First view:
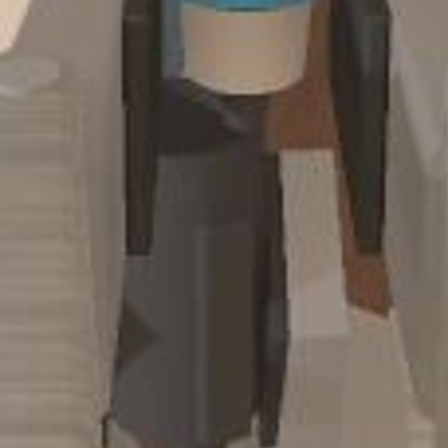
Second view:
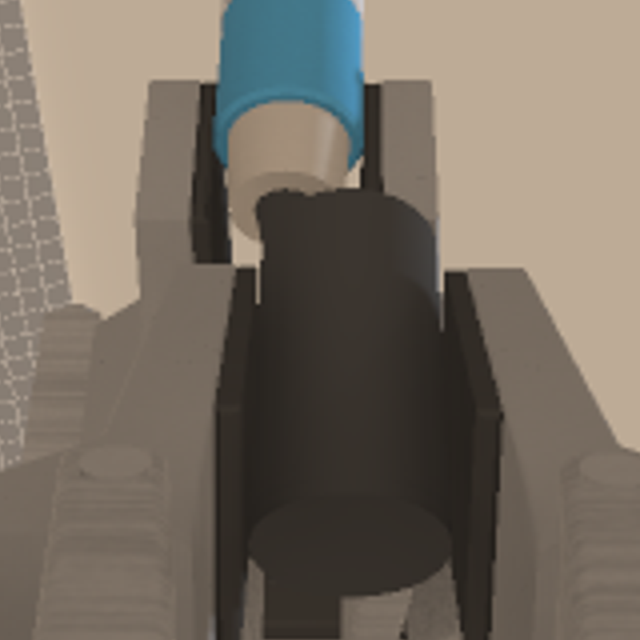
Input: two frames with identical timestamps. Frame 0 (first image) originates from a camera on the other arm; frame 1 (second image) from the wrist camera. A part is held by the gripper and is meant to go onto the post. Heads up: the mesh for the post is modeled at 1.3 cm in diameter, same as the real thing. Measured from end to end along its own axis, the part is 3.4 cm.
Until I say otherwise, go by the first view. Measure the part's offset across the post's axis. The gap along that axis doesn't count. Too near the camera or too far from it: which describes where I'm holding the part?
Too far from it.
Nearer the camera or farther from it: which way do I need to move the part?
Nearer the camera.
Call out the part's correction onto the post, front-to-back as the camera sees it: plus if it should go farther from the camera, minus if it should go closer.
-2 mm
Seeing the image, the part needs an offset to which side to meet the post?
The right
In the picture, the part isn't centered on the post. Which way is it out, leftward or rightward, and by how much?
Leftward, 6 mm
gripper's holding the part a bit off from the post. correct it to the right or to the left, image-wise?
to the right
